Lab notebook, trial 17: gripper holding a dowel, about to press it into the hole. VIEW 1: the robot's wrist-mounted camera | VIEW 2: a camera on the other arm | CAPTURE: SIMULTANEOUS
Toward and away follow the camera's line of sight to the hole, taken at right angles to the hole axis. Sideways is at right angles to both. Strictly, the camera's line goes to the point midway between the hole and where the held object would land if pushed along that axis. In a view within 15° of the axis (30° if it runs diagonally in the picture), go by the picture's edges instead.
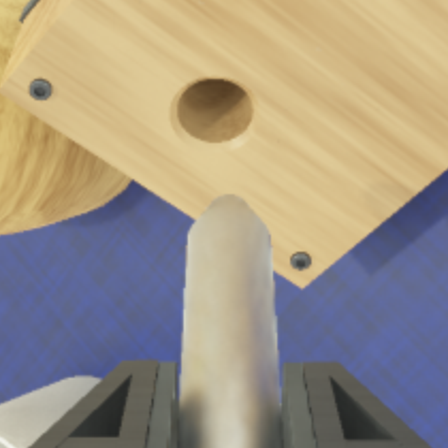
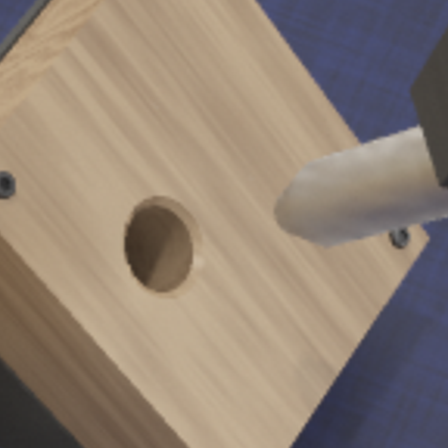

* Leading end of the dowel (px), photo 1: [229, 209]
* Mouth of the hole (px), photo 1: [214, 115]
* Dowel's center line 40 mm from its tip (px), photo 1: [230, 423]
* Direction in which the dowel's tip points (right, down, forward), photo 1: [0.03, -0.54, 0.84]
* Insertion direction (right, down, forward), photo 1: [0.03, -0.54, 0.84]
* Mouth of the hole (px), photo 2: [164, 247]
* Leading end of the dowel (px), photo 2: [290, 213]
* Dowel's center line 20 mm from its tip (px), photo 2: [388, 184]
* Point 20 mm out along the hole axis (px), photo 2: [245, 224]
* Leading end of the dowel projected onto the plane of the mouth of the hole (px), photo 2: [176, 245]
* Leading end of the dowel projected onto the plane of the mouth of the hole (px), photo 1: [228, 112]
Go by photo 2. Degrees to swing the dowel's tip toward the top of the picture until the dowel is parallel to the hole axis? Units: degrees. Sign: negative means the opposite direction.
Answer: 0
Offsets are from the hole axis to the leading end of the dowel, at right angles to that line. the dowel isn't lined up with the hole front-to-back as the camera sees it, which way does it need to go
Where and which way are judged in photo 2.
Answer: forward, toward the camera
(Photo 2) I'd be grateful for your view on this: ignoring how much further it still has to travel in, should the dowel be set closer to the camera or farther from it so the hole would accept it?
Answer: closer
